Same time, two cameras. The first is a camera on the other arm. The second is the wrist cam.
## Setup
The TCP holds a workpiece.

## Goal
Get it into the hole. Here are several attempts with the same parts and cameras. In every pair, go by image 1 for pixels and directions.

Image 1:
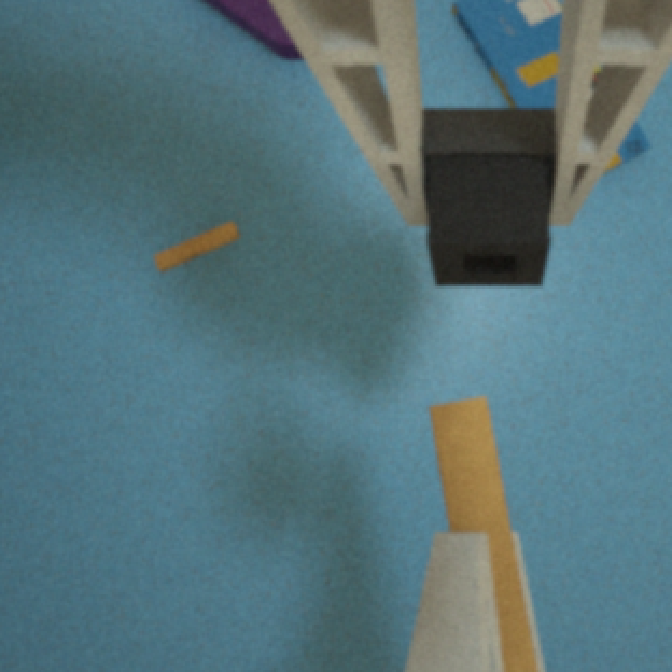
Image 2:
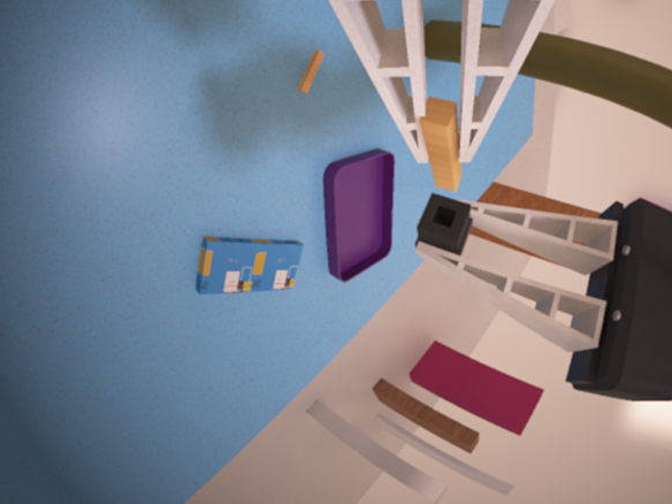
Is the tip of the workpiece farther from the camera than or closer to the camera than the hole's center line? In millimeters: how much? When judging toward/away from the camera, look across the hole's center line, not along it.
closer, 0.3 mm
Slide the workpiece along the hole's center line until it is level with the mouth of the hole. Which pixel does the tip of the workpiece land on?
(461, 266)

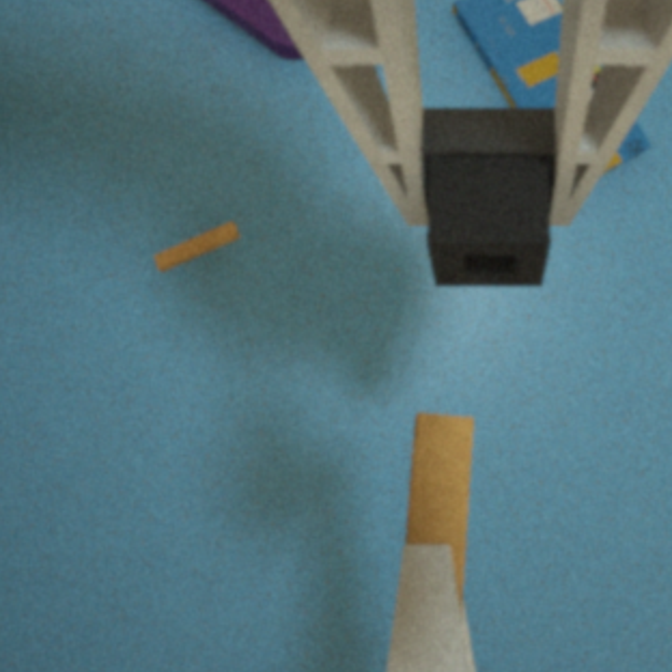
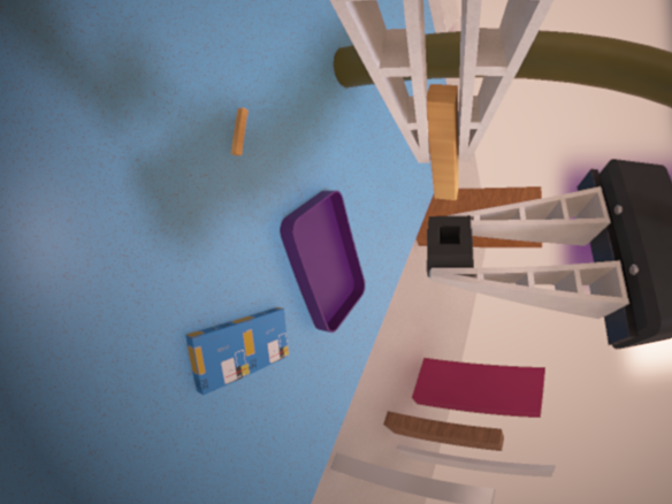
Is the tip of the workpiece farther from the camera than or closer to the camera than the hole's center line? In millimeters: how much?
farther, 1.3 mm
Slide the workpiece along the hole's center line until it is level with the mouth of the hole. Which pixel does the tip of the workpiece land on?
(446, 269)

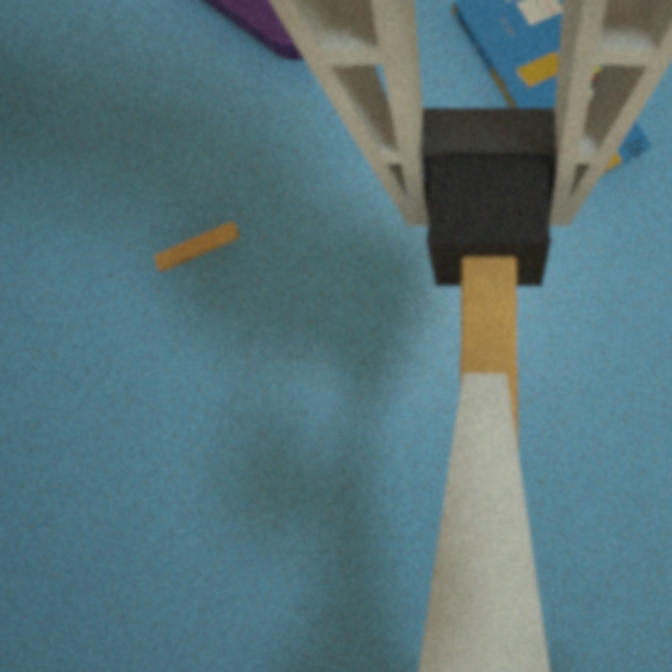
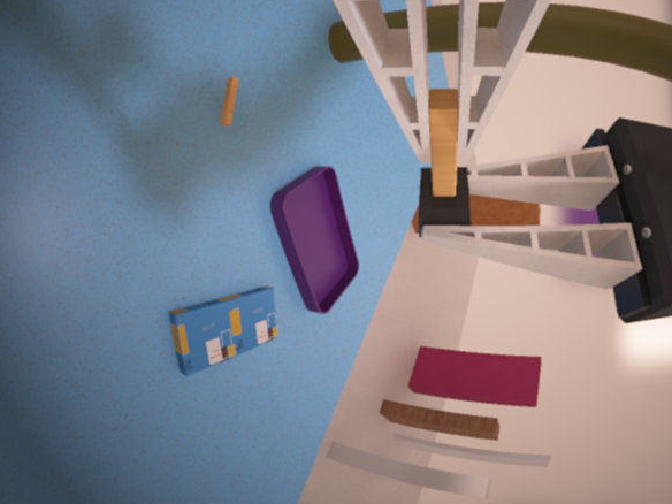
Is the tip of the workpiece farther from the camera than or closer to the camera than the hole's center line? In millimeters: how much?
0.0 mm
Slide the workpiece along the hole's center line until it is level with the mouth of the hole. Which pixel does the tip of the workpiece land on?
(488, 266)

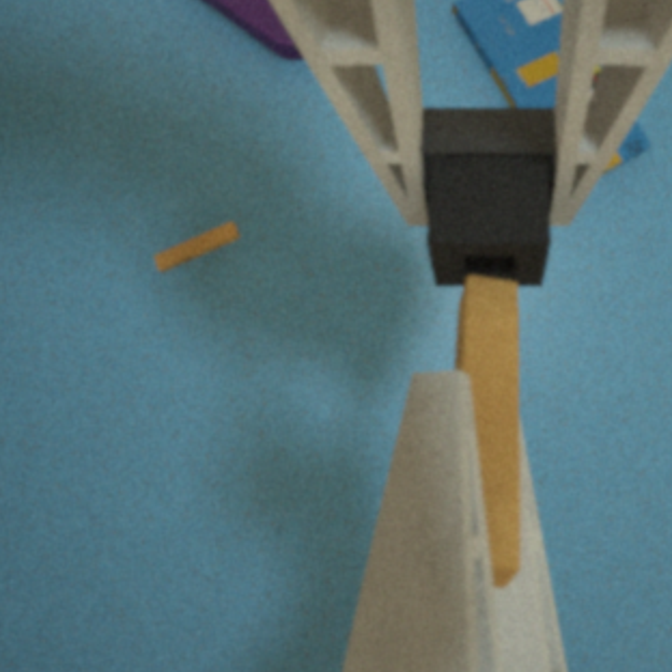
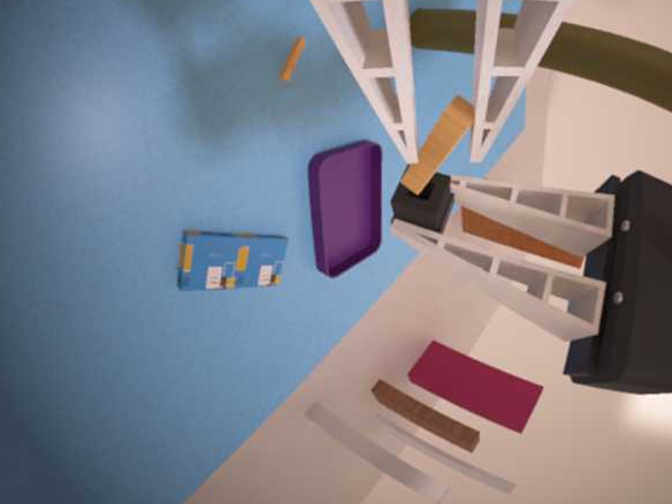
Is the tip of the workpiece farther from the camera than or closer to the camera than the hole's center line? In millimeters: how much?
farther, 2.4 mm
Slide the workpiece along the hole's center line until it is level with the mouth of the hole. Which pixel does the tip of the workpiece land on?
(487, 272)

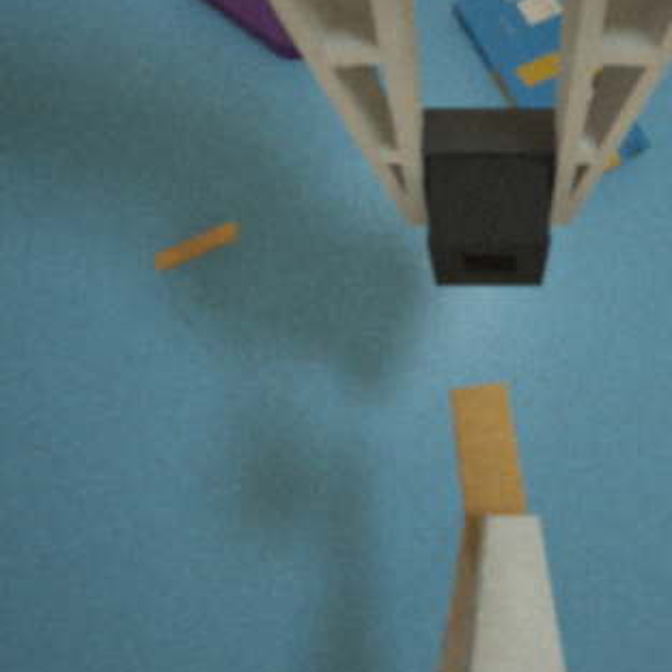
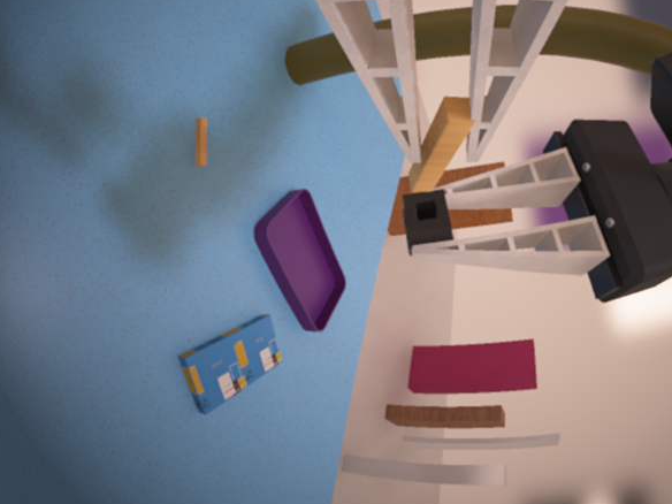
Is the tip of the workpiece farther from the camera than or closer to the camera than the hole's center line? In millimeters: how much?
farther, 1.2 mm
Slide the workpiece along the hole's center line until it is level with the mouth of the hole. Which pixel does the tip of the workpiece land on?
(479, 269)

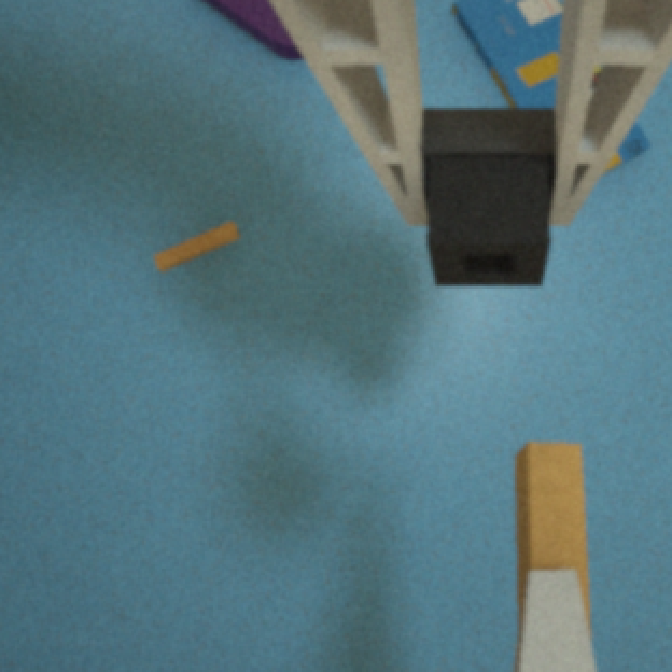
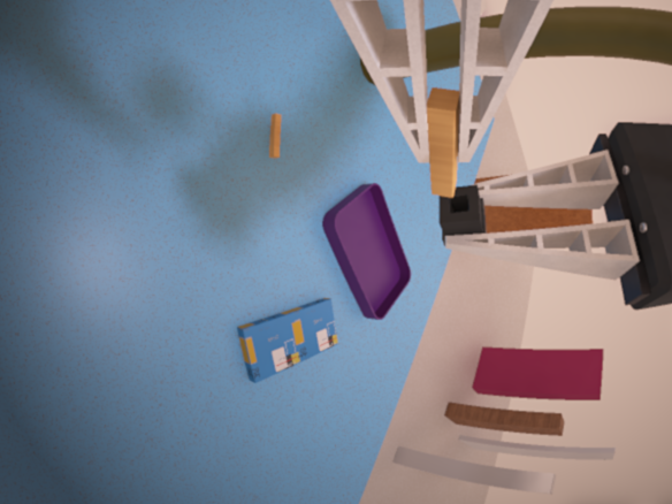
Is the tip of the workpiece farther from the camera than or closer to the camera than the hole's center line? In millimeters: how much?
farther, 2.1 mm
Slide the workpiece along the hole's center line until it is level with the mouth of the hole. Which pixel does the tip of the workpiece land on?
(542, 270)
